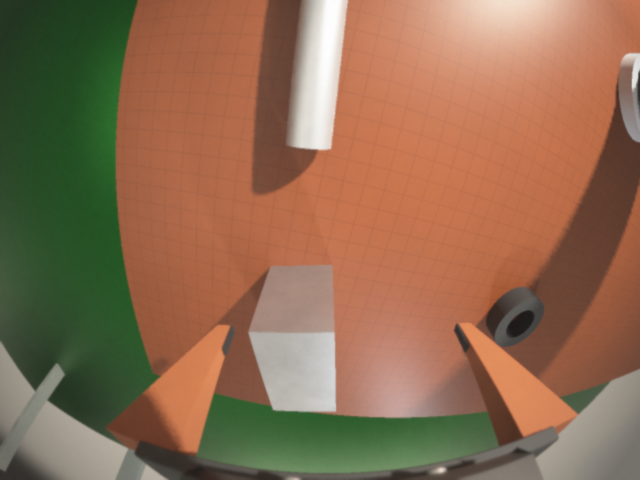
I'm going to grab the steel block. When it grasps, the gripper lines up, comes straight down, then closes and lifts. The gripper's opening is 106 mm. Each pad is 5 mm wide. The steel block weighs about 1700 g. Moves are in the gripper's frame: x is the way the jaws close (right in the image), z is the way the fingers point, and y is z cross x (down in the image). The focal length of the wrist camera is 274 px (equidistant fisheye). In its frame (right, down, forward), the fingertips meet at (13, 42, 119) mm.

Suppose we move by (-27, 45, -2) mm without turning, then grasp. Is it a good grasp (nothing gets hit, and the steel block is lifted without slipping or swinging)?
No.
